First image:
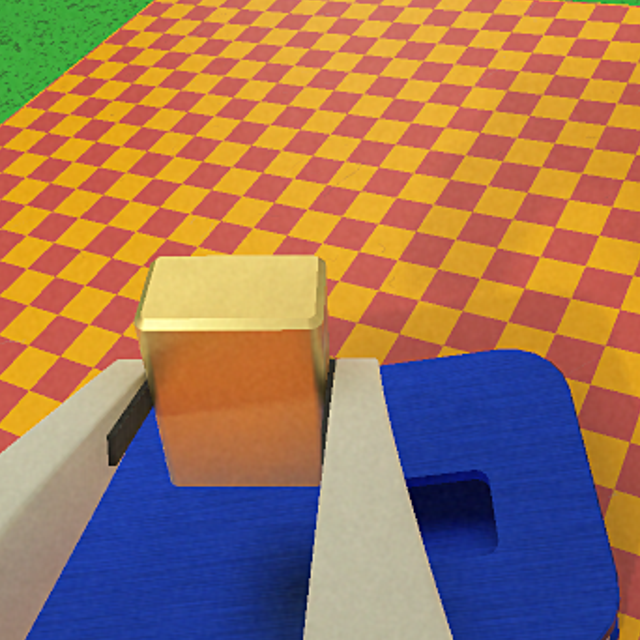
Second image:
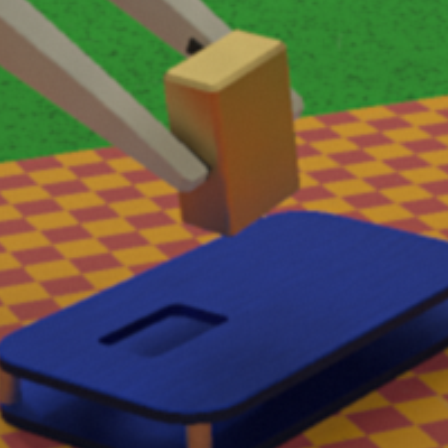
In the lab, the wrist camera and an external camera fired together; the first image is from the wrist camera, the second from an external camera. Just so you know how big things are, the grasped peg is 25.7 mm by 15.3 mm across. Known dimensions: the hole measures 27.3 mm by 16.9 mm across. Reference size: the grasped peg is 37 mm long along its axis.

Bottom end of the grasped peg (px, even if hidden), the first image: (254, 451)
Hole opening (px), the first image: (416, 518)
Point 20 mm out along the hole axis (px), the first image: (399, 453)
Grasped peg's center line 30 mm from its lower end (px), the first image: (237, 321)
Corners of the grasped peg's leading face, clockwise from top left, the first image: (189, 420), (326, 420), (323, 484), (177, 485)
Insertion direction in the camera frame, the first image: [0.18, 0.73, 0.65]
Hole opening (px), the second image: (163, 329)
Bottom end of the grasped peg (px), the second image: (241, 207)
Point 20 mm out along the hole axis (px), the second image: (160, 242)
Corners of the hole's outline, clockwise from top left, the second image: (92, 341), (174, 301), (234, 318), (152, 359)
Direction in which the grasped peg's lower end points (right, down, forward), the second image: [0.09, 0.90, 0.43]
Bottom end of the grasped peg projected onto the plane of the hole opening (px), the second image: (244, 298)
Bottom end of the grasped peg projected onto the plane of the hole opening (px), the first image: (285, 519)

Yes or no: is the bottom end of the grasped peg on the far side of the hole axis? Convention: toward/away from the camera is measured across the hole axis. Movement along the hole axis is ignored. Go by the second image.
Yes

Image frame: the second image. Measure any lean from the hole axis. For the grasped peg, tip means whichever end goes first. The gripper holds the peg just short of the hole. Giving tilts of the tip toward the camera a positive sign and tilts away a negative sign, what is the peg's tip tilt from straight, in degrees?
-9°

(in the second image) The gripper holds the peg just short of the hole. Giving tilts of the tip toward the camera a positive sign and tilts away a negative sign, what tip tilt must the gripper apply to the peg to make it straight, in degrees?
+9°

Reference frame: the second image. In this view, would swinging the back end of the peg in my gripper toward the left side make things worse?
Yes

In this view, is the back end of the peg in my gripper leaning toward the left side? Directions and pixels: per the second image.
Yes

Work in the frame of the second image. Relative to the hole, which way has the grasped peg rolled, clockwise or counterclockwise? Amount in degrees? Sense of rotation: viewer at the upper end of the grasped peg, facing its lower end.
Clockwise, 1 deg

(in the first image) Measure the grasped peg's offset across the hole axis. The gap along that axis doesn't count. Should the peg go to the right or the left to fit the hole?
It should go to the right.

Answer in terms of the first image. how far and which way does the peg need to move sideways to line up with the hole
22 mm right

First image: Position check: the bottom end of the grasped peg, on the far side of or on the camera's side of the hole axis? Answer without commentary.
Far side

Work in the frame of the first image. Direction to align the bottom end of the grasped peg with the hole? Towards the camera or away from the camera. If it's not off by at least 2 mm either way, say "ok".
Towards
